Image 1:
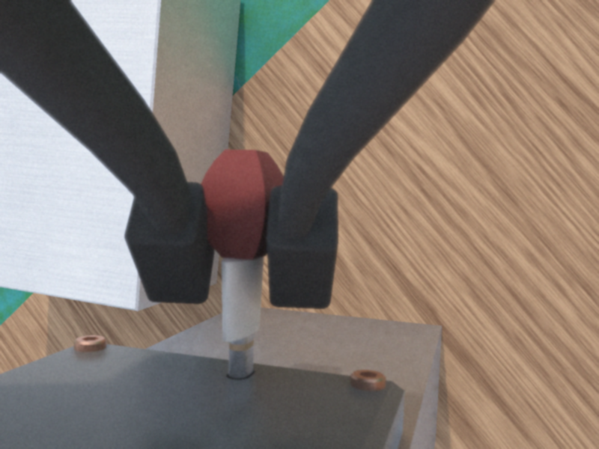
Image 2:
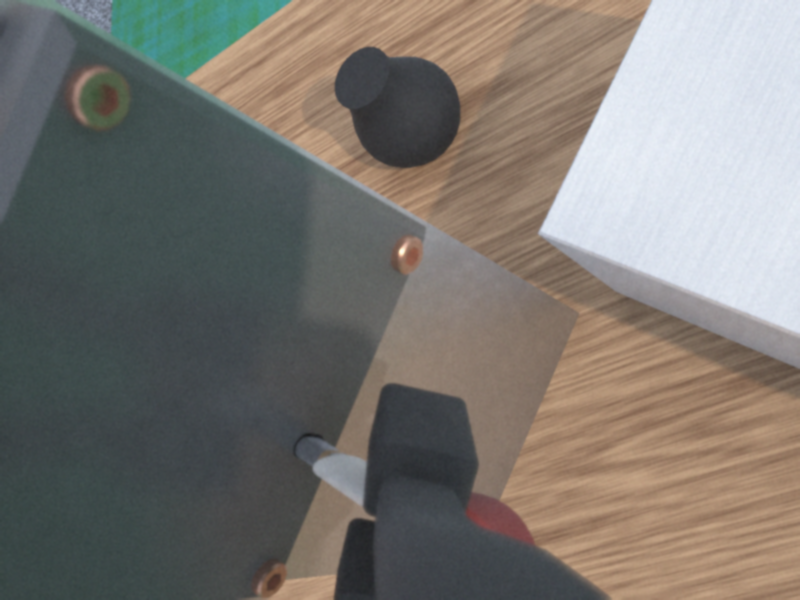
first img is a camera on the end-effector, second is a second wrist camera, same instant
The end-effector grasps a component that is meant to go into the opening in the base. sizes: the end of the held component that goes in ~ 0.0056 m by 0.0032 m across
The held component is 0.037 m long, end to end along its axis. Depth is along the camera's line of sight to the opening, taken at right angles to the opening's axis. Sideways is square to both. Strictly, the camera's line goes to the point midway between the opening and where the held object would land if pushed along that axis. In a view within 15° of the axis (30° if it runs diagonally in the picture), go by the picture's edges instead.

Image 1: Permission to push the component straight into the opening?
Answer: Yes. It's lined up and straight, so push it straight in.

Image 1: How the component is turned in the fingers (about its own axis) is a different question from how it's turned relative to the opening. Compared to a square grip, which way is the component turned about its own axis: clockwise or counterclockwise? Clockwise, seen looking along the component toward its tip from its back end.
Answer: Clockwise

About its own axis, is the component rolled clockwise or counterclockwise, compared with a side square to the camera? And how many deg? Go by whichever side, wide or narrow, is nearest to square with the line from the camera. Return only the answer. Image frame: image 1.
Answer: Clockwise, 21.7°
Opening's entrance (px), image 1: [240, 373]
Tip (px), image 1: [240, 373]
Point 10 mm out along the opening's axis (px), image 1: [242, 315]
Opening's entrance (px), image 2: [308, 446]
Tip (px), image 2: [308, 447]
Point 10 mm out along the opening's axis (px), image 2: [357, 476]
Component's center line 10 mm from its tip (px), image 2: [357, 477]
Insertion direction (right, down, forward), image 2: [-0.75, -0.32, 0.58]
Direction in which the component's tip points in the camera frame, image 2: [-0.75, -0.32, 0.58]
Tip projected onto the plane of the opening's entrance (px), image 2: [307, 446]
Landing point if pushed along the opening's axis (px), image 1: [240, 374]
